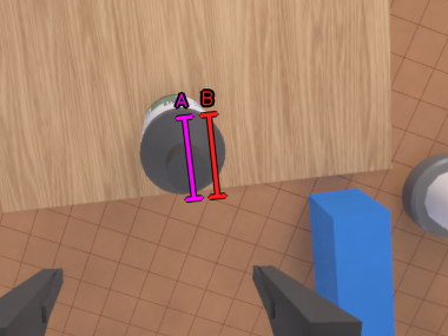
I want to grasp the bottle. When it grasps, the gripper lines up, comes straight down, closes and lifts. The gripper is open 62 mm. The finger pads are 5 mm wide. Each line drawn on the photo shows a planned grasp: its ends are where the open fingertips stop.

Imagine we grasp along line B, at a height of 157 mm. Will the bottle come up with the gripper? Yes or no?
No
